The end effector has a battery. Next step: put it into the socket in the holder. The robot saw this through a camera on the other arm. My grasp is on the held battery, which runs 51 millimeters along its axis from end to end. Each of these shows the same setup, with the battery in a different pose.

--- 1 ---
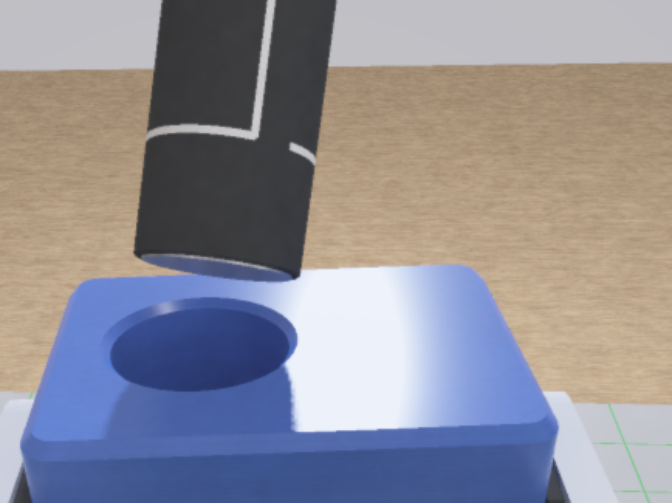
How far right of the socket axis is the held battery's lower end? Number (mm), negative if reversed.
2.0

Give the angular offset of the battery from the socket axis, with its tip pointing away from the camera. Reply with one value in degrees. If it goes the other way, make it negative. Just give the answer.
-29

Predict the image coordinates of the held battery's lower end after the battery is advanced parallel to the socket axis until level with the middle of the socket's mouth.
(221, 338)

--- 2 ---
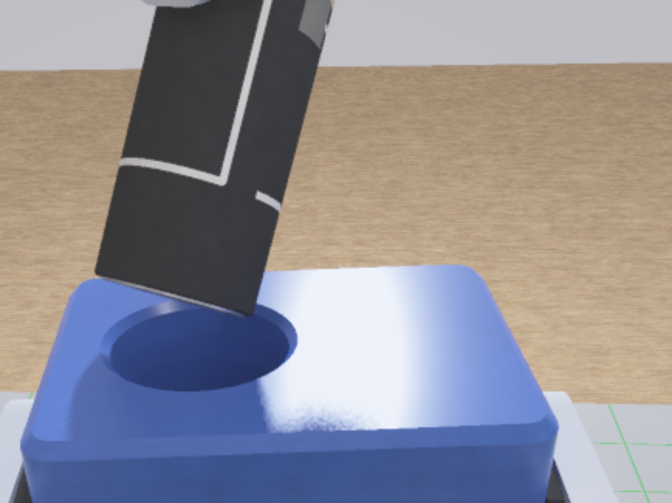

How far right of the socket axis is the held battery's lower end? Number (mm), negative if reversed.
-1.9

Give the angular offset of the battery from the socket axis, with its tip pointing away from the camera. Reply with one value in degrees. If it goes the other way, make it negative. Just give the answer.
-26

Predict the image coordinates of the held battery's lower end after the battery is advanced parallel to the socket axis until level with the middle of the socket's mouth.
(177, 335)

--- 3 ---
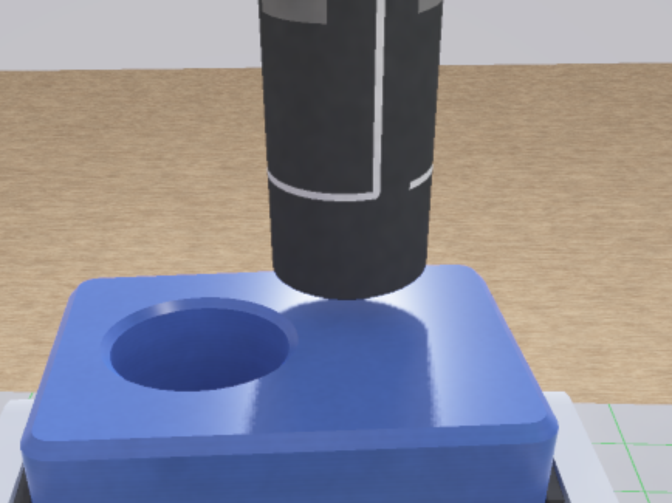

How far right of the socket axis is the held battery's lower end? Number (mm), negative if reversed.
13.8

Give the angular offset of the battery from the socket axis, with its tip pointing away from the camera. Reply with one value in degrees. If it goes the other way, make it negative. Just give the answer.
4

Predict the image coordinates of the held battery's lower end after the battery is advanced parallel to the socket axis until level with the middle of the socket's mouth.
(347, 298)

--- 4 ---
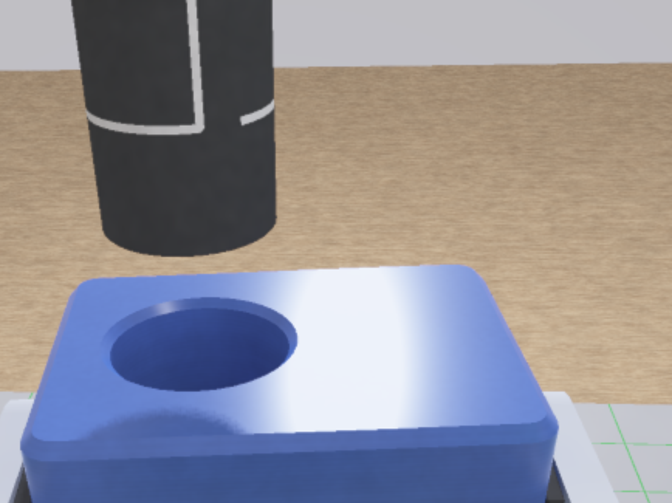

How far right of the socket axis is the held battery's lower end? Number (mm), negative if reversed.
0.0

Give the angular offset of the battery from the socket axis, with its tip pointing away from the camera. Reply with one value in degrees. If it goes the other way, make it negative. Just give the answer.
0

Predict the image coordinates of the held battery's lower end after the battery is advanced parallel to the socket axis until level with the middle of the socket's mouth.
(199, 340)

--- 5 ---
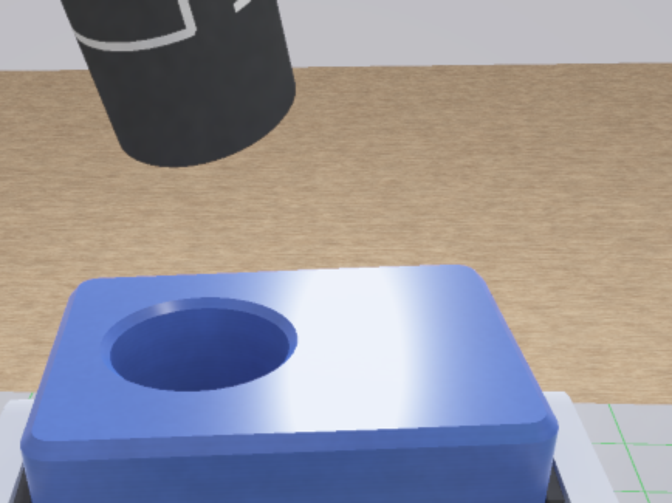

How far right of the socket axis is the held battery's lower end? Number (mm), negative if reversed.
1.9

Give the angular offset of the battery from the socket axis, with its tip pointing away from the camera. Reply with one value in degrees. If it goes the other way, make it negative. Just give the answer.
16

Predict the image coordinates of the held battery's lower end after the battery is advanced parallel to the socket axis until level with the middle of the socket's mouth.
(220, 337)

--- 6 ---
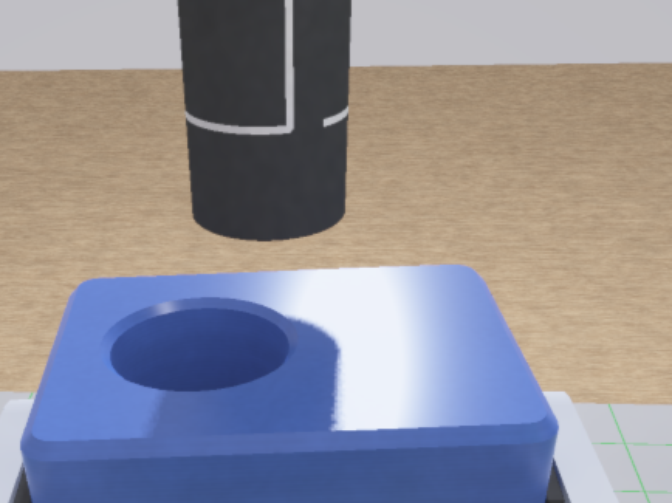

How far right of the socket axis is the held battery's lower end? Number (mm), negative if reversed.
6.9

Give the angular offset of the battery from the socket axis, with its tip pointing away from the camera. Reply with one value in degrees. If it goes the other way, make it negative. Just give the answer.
0

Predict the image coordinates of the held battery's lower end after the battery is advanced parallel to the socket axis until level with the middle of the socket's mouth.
(270, 287)

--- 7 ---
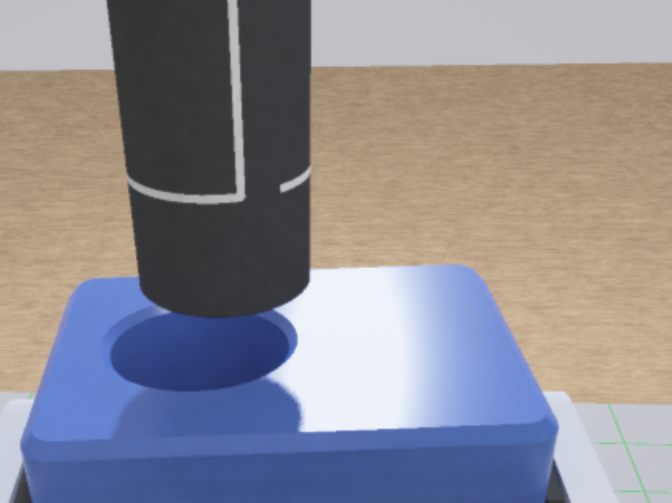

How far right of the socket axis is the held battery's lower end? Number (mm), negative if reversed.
2.6

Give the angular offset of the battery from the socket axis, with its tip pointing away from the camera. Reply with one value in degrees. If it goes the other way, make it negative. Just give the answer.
0

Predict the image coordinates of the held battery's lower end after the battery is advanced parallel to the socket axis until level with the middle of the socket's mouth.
(229, 346)

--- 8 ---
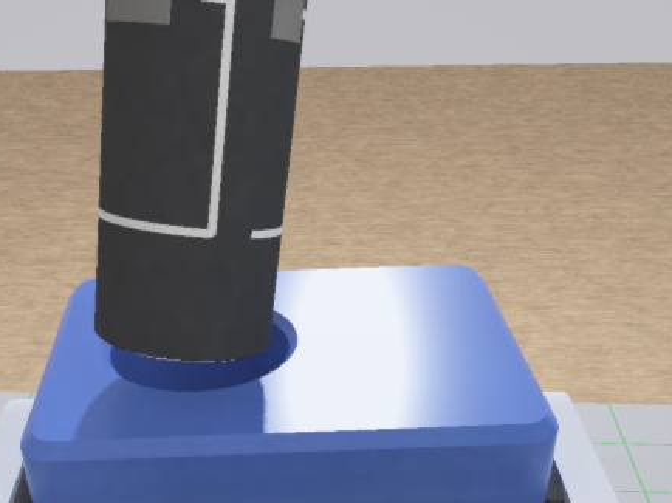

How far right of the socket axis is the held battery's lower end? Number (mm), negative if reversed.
-1.4

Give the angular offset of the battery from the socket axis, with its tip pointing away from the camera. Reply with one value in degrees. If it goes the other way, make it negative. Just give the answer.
-13

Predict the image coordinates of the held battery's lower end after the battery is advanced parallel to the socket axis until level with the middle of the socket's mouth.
(185, 373)
